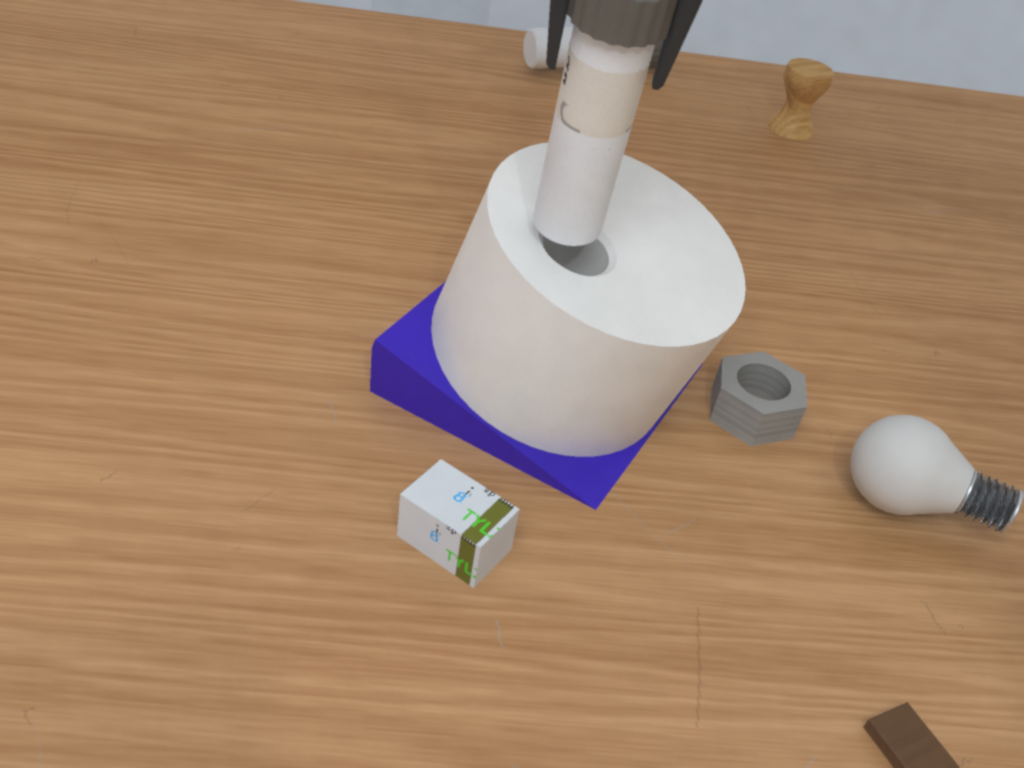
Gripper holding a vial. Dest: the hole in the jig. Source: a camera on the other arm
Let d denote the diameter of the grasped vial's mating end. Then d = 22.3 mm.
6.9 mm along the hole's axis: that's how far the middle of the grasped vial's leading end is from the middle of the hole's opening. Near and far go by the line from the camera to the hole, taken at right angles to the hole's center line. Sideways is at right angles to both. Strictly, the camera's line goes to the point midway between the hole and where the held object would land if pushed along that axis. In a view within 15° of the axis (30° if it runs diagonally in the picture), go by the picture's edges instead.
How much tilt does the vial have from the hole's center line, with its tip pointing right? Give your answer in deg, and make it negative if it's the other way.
11.1
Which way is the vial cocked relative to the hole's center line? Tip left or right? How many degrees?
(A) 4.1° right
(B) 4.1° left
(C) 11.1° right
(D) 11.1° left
C
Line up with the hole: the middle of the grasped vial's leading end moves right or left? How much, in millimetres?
6.5 mm right
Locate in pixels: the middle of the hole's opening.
(578, 245)
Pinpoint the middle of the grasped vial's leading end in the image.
(567, 224)
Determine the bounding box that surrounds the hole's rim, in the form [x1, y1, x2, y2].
[544, 219, 611, 272]
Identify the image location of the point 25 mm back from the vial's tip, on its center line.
(582, 160)
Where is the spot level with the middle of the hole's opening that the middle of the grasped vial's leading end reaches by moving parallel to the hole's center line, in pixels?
(558, 239)
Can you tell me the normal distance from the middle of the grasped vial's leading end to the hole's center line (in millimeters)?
6.9
